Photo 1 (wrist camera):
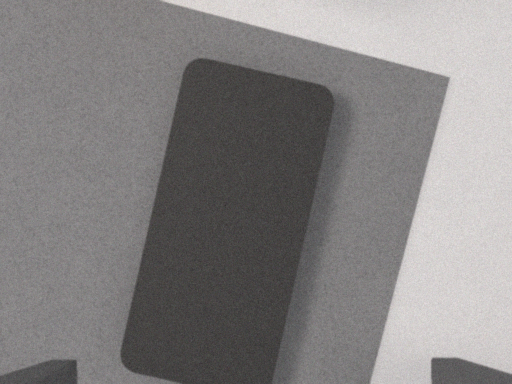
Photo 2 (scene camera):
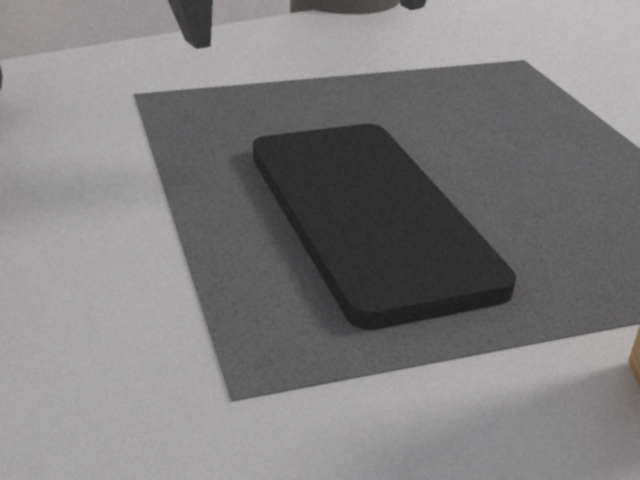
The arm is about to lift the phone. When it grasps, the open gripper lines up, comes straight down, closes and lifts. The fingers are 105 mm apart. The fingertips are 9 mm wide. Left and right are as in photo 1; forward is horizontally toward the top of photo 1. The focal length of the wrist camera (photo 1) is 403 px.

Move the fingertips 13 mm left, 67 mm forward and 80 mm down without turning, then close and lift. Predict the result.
It's held firmly, and lifts cleanly.
